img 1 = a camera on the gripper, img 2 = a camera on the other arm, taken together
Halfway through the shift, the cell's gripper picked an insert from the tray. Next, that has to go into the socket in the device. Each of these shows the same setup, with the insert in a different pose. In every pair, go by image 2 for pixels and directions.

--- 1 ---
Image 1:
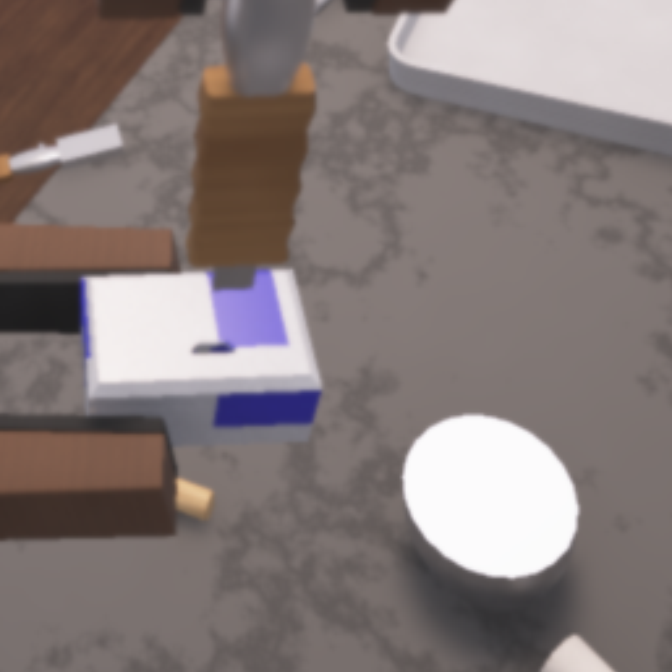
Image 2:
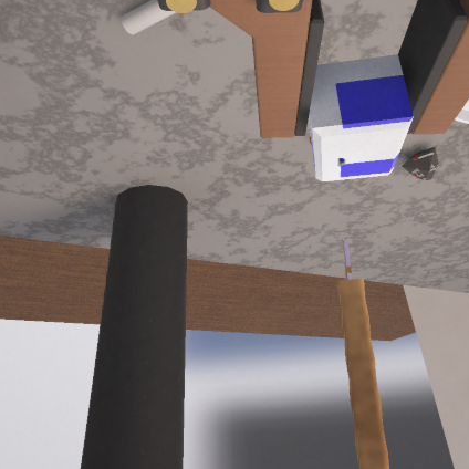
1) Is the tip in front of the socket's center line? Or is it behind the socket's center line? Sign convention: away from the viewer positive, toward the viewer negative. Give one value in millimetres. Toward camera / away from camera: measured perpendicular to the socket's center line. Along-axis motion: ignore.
0.6

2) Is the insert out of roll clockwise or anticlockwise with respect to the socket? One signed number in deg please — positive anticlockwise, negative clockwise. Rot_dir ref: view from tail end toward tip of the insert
0.0

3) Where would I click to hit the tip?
(344, 241)

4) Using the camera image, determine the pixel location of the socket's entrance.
(341, 162)

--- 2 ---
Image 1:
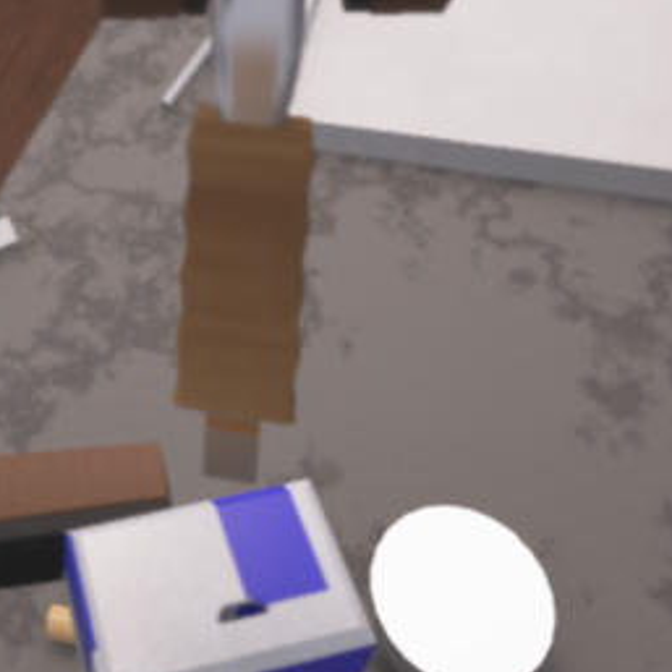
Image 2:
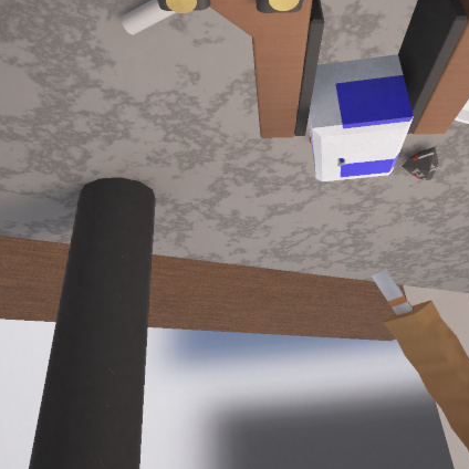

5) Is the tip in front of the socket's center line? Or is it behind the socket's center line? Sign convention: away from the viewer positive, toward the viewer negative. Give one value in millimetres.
-2.6

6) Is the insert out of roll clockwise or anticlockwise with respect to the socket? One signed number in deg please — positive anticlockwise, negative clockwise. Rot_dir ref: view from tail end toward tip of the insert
-26.1

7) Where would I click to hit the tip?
(379, 271)

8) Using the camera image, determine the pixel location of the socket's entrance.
(341, 162)

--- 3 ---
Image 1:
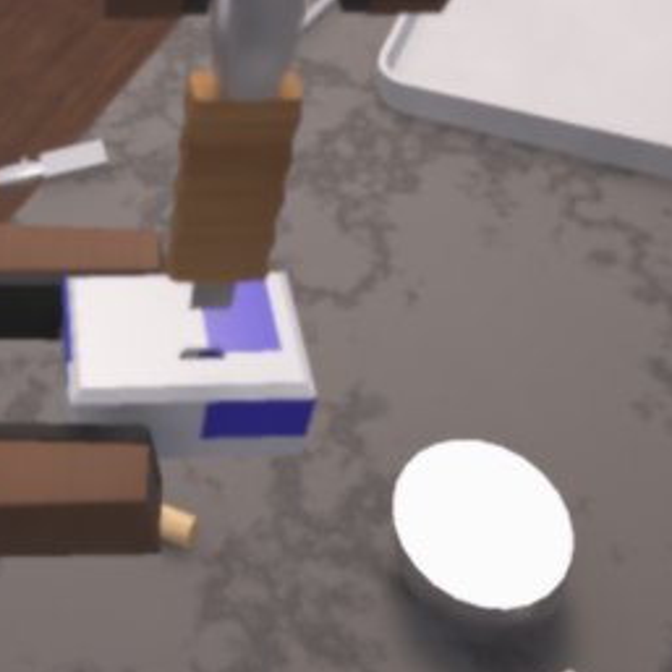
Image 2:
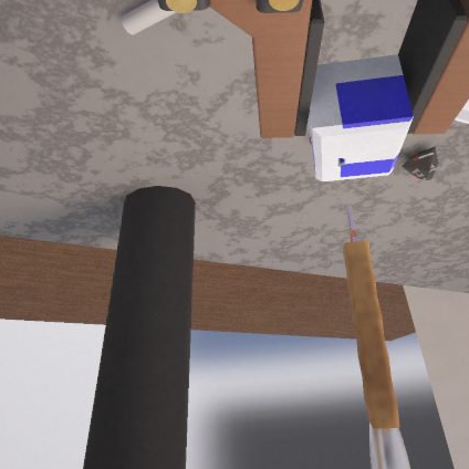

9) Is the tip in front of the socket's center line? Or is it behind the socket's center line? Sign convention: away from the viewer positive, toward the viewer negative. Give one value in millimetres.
0.0

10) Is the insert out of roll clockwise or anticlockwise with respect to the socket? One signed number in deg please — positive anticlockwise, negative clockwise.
0.0

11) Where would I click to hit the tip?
(348, 207)

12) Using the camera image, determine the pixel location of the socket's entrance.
(341, 162)

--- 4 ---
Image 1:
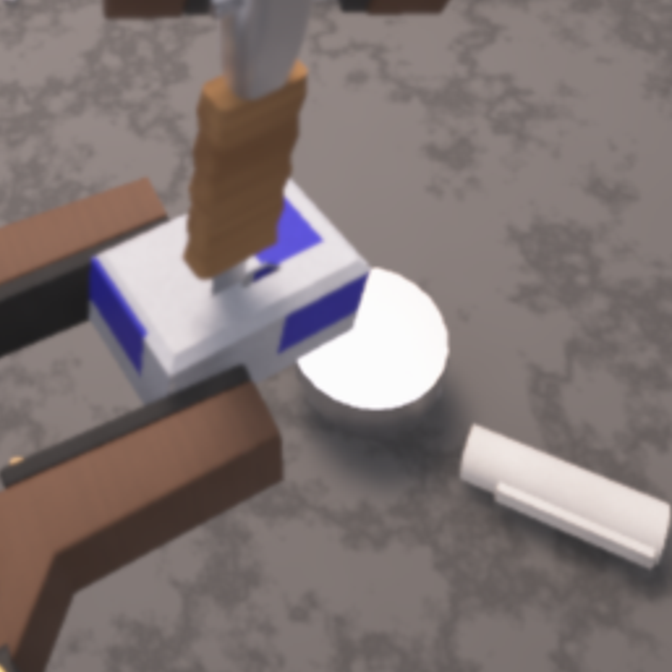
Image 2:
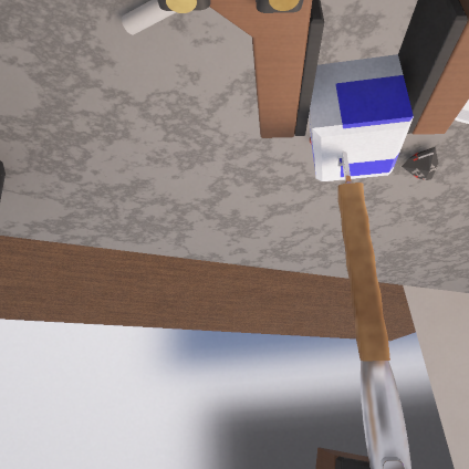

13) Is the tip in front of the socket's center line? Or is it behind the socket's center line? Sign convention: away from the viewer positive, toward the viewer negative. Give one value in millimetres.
-5.3

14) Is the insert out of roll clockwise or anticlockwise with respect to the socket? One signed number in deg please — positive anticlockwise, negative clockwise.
0.5

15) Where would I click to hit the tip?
(344, 155)

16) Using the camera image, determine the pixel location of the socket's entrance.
(341, 162)
